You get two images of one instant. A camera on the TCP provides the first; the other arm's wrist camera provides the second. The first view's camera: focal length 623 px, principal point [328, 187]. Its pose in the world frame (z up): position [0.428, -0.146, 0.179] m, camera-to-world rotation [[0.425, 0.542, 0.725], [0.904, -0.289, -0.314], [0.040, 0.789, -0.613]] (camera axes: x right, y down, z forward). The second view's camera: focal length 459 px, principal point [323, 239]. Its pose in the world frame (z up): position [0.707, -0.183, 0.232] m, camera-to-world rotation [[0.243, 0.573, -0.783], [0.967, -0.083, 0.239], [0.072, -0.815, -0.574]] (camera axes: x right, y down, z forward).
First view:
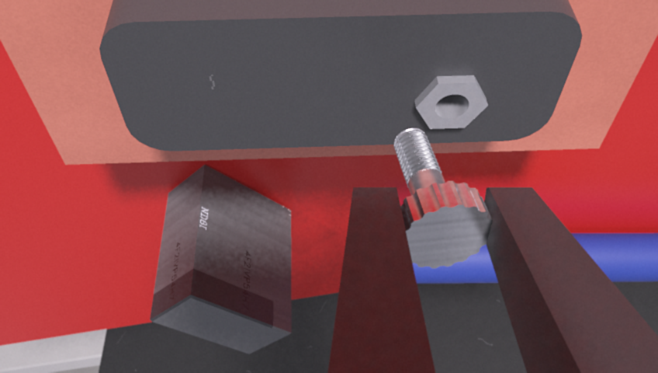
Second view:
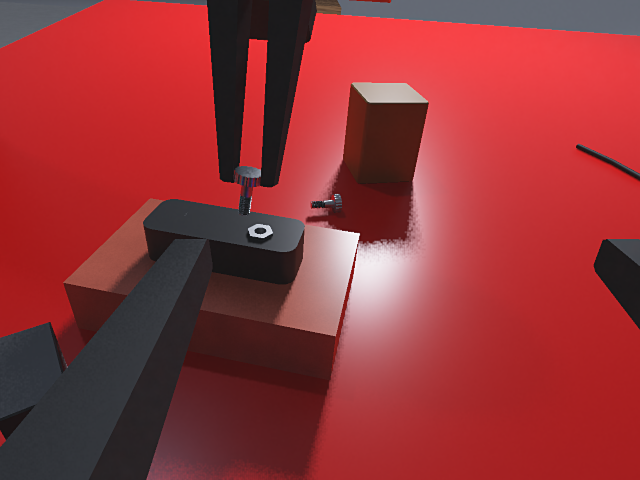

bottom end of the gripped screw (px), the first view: [409, 140]
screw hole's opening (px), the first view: [452, 106]
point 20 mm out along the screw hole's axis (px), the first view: [471, 192]
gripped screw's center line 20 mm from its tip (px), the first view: [441, 224]
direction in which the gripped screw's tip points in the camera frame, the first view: [-0.15, -0.70, 0.70]
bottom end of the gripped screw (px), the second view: [243, 213]
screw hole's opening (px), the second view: [260, 230]
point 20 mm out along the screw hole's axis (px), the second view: [260, 196]
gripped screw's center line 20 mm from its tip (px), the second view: [248, 176]
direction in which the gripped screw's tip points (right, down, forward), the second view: [-0.20, 0.85, 0.48]
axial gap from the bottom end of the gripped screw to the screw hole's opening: 9 mm
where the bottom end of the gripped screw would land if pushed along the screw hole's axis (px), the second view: [244, 227]
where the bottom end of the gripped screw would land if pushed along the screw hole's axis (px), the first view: [404, 105]
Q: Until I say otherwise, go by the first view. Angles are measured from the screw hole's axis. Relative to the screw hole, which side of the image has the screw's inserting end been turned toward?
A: Left
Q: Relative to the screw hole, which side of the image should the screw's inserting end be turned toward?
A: Right
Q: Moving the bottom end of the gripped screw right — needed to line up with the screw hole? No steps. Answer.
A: yes
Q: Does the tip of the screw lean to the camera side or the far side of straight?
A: It leans to the far side, by 5.3°.
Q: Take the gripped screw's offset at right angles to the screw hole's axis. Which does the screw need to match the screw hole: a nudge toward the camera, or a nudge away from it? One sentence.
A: It needs a nudge away from the camera.
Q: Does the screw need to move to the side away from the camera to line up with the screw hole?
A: Yes
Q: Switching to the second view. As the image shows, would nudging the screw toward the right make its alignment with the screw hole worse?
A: No
